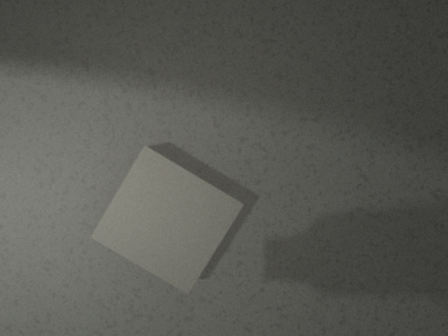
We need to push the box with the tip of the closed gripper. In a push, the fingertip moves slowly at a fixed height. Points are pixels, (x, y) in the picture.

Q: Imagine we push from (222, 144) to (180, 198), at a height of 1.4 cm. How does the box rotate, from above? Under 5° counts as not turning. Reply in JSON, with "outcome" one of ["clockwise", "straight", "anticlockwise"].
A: {"outcome": "straight"}
